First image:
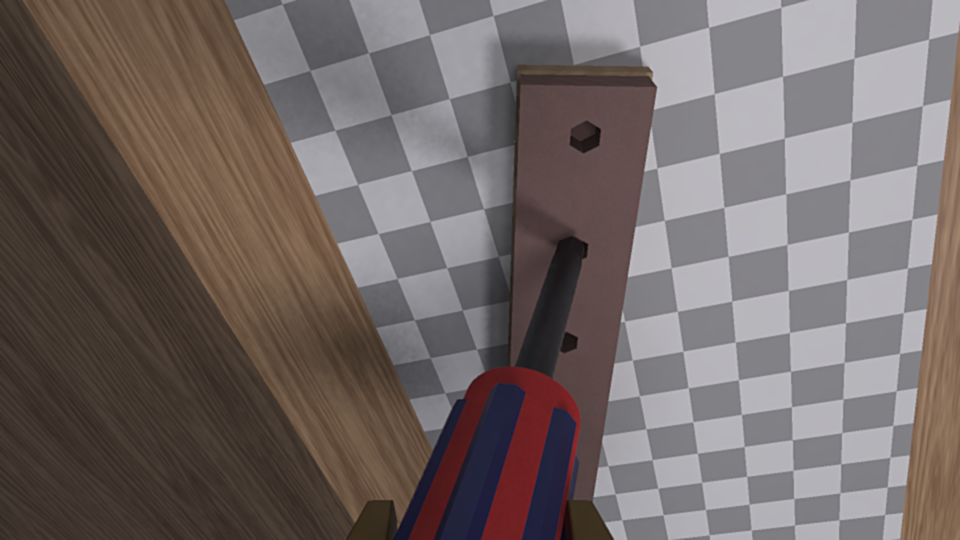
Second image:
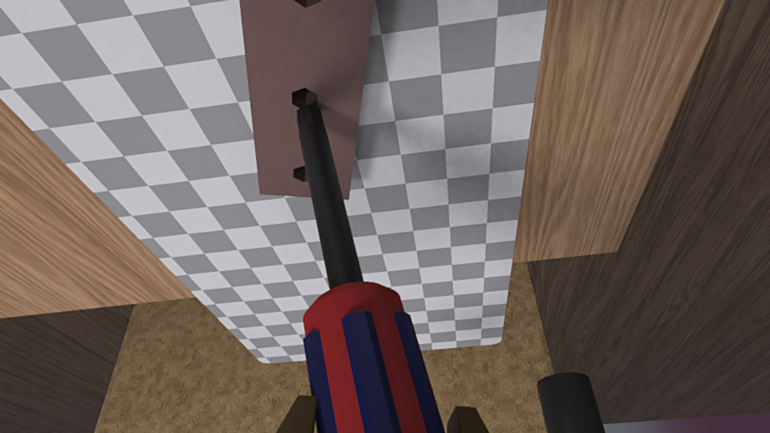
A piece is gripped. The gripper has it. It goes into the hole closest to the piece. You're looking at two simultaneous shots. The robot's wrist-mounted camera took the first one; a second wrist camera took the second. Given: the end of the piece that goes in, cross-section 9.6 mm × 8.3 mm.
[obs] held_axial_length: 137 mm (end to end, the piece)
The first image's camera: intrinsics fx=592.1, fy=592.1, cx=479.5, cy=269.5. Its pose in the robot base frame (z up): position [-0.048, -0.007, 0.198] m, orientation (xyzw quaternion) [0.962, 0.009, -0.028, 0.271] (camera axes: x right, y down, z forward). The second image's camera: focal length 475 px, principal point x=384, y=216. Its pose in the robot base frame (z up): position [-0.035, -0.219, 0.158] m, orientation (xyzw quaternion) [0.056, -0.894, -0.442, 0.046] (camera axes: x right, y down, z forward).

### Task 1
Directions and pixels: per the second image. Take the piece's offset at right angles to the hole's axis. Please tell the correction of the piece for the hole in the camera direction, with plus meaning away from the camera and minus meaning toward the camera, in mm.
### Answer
-3.0 mm
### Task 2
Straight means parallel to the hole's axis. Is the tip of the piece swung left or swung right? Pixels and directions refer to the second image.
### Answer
It's swung left.
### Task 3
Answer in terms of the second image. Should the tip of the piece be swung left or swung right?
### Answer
It should be swung right.
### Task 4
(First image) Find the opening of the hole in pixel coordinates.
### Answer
x=574, y=250
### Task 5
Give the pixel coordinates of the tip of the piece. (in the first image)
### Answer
x=571, y=247
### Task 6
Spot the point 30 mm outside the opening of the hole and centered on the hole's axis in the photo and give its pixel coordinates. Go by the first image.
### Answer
x=581, y=300
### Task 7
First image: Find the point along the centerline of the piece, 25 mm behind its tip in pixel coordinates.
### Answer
x=559, y=287
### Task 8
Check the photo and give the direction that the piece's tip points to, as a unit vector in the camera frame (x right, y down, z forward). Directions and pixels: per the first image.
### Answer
[0.27, -0.50, 0.82]
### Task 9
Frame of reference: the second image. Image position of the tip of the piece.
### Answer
x=308, y=113
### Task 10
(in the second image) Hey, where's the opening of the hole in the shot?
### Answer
x=304, y=99
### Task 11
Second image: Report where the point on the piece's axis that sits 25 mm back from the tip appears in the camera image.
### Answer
x=319, y=164
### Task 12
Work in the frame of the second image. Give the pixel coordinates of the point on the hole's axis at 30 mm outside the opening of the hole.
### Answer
x=298, y=160
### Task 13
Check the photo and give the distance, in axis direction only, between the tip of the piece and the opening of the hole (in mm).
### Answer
3.9
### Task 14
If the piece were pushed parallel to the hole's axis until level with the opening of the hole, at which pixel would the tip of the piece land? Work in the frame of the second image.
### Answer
x=308, y=106
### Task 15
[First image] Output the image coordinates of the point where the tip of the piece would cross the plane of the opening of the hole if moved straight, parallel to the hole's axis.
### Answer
x=570, y=242
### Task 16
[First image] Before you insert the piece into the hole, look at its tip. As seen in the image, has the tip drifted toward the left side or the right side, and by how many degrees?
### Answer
The right side, 11.9 degrees
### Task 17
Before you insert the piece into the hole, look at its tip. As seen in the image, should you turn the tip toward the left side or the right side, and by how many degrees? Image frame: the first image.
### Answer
The left side, 11.9 degrees
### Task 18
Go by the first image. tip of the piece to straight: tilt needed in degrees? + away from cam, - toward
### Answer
-2.6°
